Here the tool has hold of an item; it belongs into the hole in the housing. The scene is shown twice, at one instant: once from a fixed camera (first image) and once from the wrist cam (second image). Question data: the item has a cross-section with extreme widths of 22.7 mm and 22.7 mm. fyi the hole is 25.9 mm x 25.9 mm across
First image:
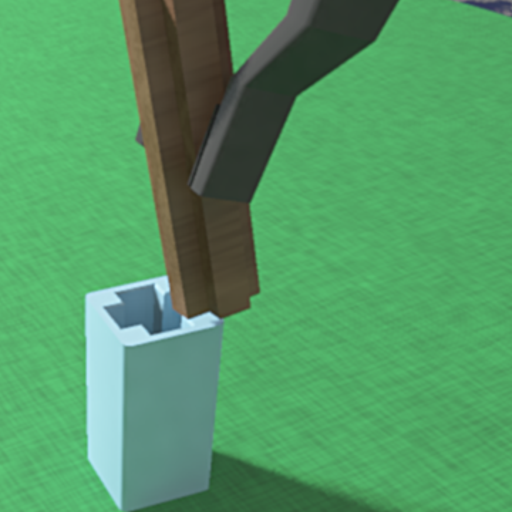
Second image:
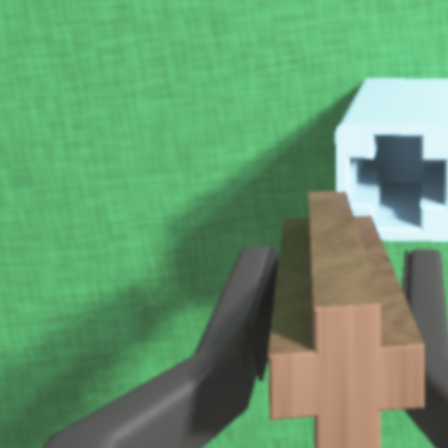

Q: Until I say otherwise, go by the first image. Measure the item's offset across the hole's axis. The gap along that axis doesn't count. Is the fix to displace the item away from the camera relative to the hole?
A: Yes
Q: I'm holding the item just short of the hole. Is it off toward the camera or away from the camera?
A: It's off toward the camera.
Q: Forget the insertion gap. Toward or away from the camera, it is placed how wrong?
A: Too much toward the camera
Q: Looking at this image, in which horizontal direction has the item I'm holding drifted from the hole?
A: To the right.
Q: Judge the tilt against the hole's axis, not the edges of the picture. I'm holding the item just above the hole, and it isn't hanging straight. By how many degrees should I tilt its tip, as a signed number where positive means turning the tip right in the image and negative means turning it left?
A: -12°
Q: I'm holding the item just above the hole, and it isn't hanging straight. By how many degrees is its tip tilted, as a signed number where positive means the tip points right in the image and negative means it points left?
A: 12°
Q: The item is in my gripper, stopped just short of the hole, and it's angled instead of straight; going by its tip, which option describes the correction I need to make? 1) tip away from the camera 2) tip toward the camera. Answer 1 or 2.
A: 1
